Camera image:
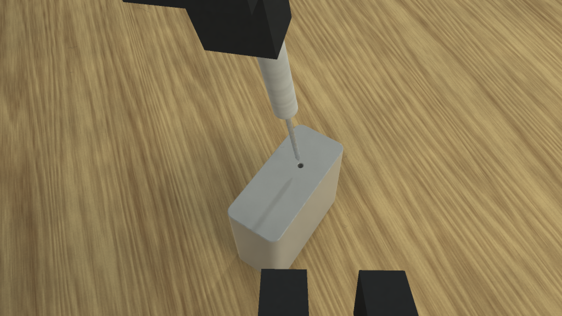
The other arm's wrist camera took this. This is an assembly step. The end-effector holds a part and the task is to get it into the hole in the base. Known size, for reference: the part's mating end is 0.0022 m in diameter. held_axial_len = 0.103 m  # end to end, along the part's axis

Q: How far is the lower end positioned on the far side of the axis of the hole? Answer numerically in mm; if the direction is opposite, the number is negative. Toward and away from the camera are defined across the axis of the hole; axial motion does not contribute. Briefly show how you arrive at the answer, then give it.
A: Lower end at (298, 160), hole at (300, 165)
Gap along the axis ≈ 6.3 mm
Pushed straight in, it lands at (298, 168)
Its miss has a component of 3.3 px nearer to the camera
Scale that way ≈ 1.9 px/mm
Offset = 3.3 / 1.9 = 1.7 mm
So: -1.7

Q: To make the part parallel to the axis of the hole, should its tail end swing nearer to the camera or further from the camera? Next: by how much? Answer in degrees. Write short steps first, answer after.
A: If it were straight, the part would be seen about 34° from end-on
It's seen about 27° from end-on
Its tail end leans 34 - 27 = 7° nearer to the camera, so its lower end points further from the camera
So: 7° further

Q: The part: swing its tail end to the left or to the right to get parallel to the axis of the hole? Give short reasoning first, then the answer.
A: Lower end at (298, 160)
50 mm back along its center line: (281, 93)
If it were straight, that would be at (300, 76)
The difference has a component of 18.3 px to the left
At about 3.04 px/mm, that's 18.3 / 3.04 = 6.0 mm
Its tail end leans asin(6.0 / 50) = 7° that way, so its lower end points to the right
So: Right

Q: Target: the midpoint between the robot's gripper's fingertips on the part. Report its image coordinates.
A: (261, 2)

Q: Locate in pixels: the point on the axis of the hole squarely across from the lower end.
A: (300, 157)

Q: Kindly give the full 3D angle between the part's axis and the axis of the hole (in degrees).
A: 11
